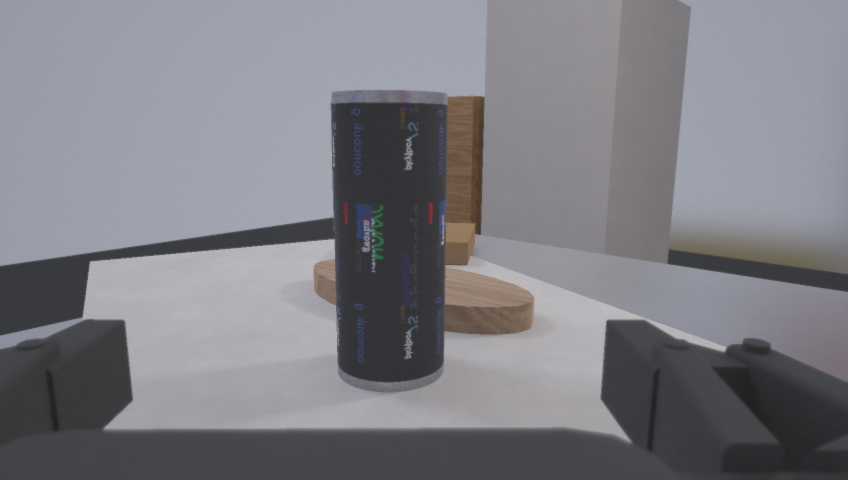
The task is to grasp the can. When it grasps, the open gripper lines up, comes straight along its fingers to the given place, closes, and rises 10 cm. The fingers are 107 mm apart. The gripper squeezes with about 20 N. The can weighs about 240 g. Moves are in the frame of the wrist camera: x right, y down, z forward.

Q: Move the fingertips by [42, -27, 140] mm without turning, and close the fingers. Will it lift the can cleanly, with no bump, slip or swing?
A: No
